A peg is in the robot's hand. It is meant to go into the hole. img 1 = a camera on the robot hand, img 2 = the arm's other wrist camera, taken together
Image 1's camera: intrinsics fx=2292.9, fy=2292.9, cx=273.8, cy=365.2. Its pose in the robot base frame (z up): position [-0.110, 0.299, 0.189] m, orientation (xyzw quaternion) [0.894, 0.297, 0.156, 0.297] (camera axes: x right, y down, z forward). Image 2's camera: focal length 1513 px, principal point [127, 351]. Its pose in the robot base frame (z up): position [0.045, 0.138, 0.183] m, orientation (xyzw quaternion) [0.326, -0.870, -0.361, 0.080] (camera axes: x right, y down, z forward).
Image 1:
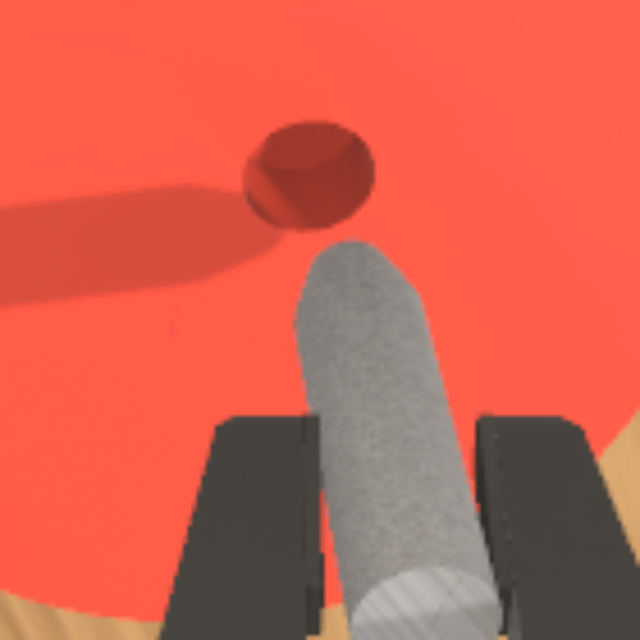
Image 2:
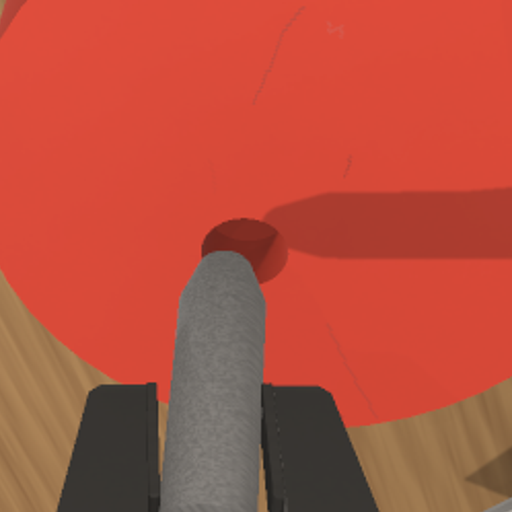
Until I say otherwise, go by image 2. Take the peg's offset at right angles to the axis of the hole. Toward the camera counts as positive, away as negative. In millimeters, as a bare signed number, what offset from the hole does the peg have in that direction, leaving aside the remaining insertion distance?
3.8

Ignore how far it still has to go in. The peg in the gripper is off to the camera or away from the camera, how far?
To the camera, 3.8 mm.

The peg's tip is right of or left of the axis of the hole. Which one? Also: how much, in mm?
Left, 2.2 mm

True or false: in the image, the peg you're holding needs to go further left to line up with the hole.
False

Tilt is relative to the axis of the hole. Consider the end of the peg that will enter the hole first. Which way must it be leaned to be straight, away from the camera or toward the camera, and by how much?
Away from the camera, 2°

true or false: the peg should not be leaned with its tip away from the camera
false

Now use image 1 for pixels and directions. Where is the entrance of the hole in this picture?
[309, 177]

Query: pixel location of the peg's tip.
[348, 274]

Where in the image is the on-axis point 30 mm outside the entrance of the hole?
[358, 417]

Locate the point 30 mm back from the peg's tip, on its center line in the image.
[404, 526]

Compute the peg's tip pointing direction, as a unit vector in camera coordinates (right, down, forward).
[-0.10, -0.60, 0.79]

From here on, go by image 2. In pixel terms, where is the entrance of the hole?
[244, 252]

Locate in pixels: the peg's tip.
[224, 271]

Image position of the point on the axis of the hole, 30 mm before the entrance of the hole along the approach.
[233, 427]

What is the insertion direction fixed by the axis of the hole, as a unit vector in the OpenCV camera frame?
[0.10, -0.68, 0.73]

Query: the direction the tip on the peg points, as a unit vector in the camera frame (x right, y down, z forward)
[0.09, -0.70, 0.71]

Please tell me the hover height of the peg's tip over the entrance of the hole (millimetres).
8.3 mm

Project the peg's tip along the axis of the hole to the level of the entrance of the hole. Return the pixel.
[228, 227]

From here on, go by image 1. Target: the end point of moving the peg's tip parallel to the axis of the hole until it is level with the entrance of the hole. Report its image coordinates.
[335, 214]
